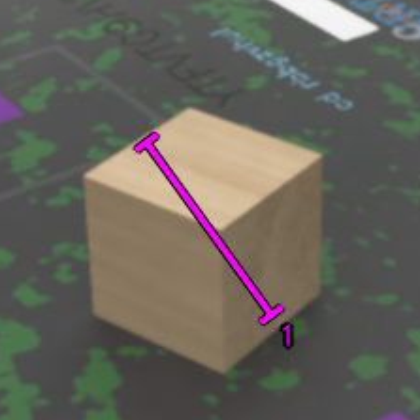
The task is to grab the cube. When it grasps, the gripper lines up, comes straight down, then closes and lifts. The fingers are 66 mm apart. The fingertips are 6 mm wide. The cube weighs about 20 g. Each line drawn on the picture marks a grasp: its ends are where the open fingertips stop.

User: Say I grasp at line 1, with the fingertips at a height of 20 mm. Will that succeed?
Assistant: Yes
